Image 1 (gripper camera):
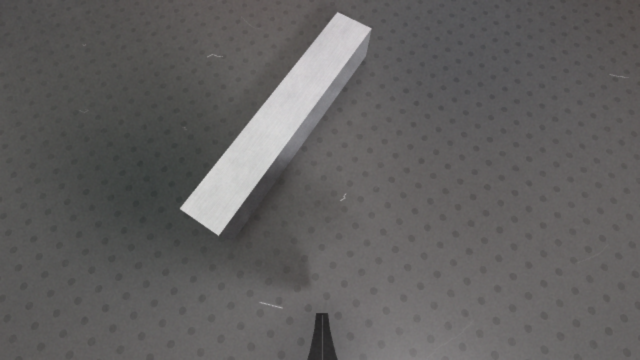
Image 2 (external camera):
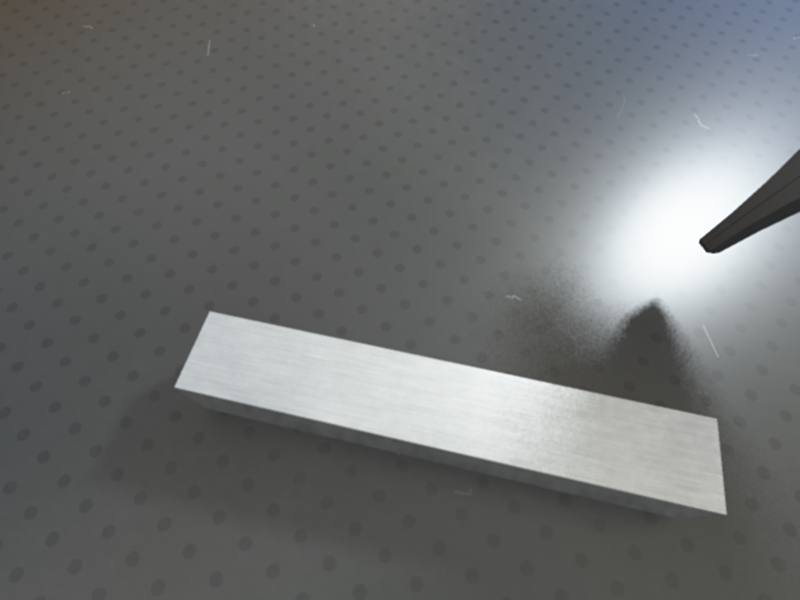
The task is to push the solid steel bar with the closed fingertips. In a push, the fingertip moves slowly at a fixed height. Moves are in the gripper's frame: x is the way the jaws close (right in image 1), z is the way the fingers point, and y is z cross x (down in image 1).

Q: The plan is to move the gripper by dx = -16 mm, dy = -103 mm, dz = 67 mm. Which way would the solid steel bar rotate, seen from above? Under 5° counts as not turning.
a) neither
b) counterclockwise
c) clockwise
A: a

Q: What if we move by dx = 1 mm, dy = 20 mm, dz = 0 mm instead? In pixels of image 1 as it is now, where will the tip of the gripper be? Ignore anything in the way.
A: (324, 352)
